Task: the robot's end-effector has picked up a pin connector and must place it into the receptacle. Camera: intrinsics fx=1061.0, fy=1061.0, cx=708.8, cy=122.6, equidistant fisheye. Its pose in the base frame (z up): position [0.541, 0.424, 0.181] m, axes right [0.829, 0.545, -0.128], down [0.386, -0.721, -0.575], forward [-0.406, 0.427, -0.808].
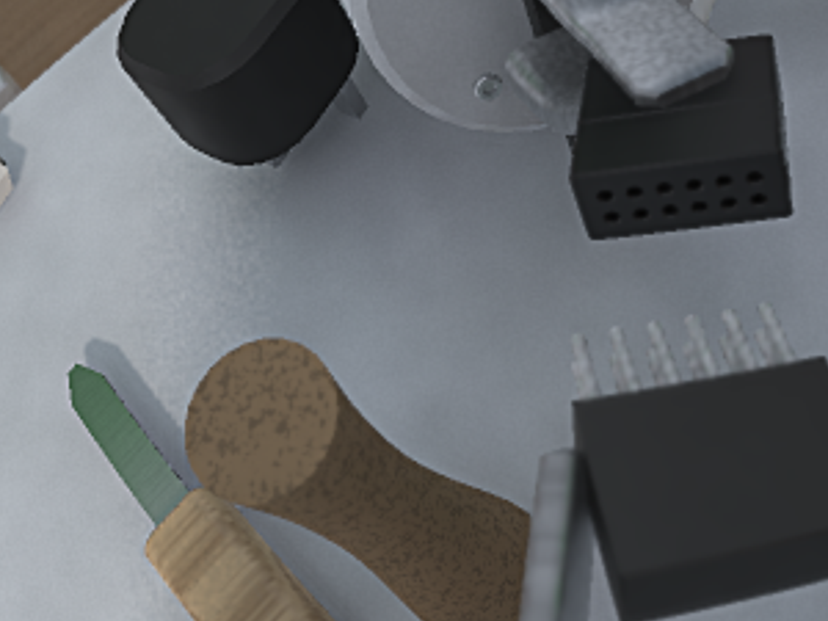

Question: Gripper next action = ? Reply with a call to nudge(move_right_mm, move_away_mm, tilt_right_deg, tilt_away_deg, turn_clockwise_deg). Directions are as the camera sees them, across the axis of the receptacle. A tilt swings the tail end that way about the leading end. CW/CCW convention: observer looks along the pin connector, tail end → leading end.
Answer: nudge(0.7, 8.9, -16, 4, -13)
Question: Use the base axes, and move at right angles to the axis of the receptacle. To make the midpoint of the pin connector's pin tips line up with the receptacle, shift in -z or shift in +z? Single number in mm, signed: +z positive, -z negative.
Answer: -8.5
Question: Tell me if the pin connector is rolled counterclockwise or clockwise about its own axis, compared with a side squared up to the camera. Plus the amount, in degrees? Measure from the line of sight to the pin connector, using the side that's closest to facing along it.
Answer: 16° clockwise
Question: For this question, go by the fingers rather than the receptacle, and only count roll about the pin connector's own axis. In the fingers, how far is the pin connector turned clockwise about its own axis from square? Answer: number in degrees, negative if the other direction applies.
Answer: 5
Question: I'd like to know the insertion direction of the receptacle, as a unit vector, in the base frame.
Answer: [-0.56, 0.78, -0.27]
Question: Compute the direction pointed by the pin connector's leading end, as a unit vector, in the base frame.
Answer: [-0.77, 0.58, -0.27]
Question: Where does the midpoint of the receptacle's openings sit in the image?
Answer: (682, 198)
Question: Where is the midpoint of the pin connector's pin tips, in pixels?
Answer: (672, 336)
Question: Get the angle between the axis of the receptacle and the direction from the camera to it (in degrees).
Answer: 43
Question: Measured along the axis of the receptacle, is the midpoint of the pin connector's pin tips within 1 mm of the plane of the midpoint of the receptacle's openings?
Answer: no
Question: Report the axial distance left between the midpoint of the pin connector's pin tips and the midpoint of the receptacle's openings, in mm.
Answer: 28.4
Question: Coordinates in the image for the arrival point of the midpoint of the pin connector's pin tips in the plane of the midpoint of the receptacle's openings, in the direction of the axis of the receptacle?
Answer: (678, 139)
